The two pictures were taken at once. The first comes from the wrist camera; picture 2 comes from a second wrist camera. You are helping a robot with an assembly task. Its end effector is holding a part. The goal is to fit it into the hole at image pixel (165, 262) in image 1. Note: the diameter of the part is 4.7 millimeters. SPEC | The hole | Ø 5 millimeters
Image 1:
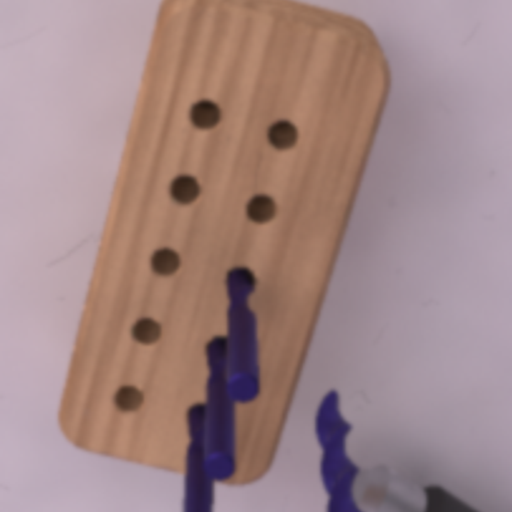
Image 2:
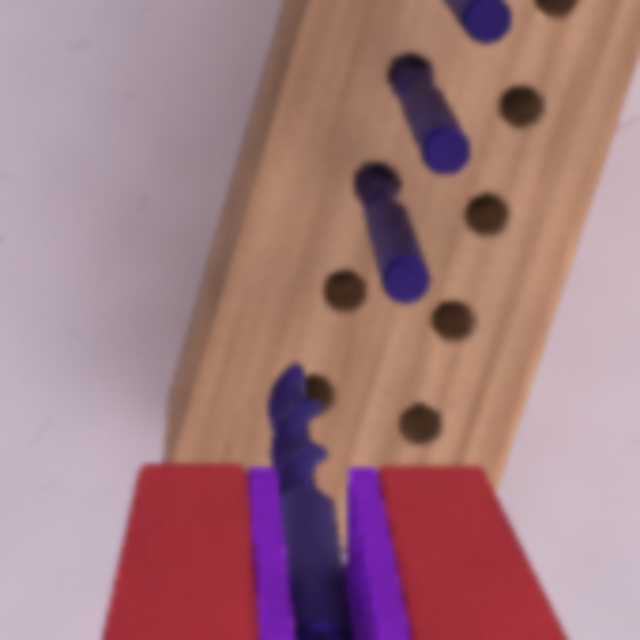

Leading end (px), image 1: [330, 405]
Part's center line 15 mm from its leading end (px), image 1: [338, 457]
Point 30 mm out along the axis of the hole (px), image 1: [158, 330]
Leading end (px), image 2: [292, 387]
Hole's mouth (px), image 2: [486, 214]
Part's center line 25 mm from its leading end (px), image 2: [301, 481]
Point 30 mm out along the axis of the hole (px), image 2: [519, 280]
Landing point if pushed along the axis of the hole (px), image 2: [277, 229]
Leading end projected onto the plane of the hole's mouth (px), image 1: [308, 251]
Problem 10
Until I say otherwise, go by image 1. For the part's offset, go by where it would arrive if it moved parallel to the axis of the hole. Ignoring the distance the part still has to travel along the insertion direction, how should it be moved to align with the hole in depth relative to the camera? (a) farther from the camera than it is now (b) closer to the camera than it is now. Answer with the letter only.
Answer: a
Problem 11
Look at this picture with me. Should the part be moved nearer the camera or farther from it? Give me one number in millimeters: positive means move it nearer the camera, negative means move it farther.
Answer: -1.6 mm
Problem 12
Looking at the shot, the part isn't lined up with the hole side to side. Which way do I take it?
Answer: Left
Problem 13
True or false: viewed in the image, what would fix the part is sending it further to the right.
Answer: False
